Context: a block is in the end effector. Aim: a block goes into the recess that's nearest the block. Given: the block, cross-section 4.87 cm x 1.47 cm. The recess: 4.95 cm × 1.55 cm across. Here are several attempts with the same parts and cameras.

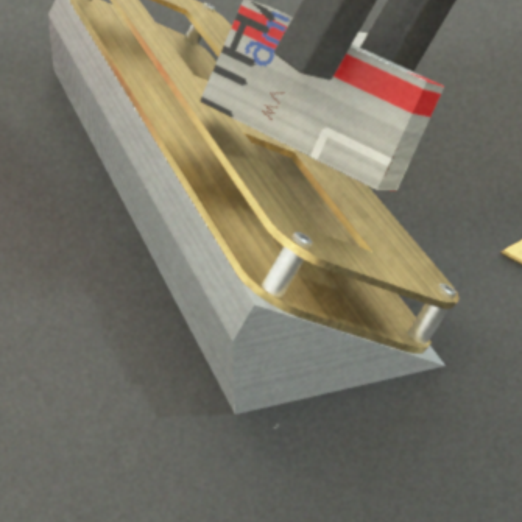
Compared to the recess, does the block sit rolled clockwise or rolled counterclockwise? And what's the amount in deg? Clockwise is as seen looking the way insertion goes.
39 degrees counterclockwise
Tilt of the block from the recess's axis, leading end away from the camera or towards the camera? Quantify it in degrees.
7 degrees towards
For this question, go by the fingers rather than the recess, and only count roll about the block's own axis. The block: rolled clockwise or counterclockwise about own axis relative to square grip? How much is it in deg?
13 degrees counterclockwise
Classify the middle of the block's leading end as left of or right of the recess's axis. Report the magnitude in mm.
6.6 mm left
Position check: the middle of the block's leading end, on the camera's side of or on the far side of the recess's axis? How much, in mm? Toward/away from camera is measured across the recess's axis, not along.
7.4 mm to the far side
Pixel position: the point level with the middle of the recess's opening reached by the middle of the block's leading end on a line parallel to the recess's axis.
(284, 167)
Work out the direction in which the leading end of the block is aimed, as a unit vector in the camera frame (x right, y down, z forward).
[-0.39, 0.90, 0.17]

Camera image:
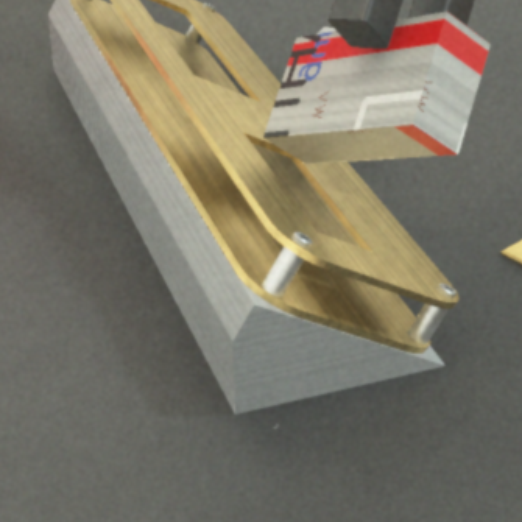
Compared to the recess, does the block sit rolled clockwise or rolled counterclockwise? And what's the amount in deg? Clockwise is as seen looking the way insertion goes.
5 degrees counterclockwise
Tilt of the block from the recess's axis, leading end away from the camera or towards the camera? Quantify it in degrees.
32 degrees towards
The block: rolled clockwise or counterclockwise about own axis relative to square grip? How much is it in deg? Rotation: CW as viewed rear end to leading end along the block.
19 degrees clockwise
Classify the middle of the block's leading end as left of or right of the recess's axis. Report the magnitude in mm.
5.0 mm right
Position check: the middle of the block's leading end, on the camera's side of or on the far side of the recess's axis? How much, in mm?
7.2 mm to the camera's side
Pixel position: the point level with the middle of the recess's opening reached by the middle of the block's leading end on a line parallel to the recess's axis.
(319, 207)
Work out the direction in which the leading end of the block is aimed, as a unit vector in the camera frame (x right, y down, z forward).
[-0.31, 0.91, -0.27]

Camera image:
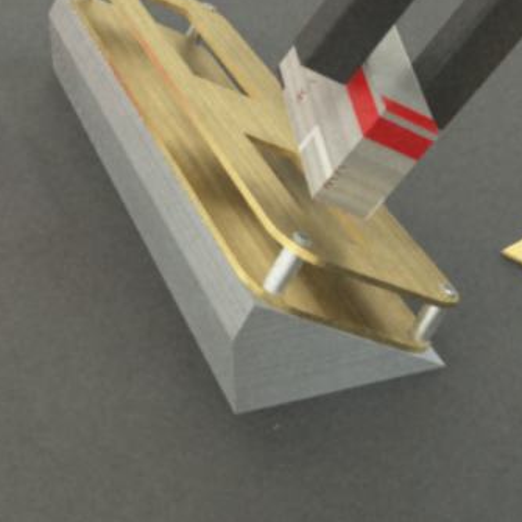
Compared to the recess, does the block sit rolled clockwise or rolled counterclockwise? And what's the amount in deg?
4 degrees clockwise
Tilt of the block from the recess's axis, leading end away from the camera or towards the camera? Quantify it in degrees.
12 degrees away
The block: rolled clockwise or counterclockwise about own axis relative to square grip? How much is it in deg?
1 degree clockwise
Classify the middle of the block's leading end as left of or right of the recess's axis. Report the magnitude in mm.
2.7 mm left
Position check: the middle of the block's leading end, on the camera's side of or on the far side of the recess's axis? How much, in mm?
2.4 mm to the far side
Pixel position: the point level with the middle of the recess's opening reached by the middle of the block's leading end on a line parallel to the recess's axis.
(296, 180)
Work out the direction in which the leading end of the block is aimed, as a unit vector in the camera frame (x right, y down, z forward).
[-0.53, 0.69, 0.49]

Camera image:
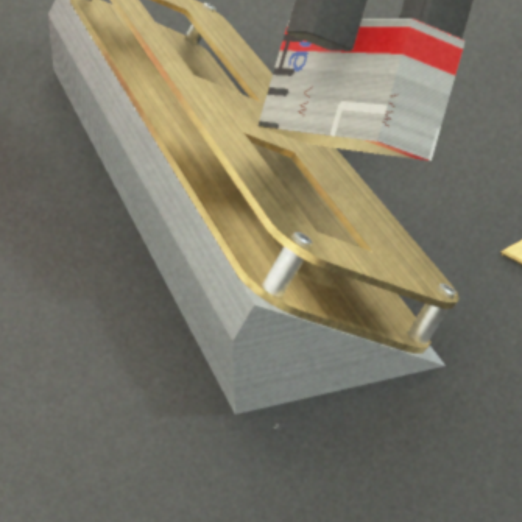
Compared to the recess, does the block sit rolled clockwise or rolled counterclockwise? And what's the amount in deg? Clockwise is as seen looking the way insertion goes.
2 degrees counterclockwise
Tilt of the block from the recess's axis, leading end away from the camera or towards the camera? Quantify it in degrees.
19 degrees towards
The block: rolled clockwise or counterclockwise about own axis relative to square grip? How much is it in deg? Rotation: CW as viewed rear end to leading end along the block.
0 degrees
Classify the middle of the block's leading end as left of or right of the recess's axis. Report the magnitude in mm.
1.5 mm right
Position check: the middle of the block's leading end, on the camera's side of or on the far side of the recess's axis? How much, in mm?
6.1 mm to the camera's side
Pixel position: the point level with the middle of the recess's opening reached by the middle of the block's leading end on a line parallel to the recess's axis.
(306, 198)
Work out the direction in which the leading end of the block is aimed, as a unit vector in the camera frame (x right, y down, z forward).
[-0.28, 0.96, -0.04]
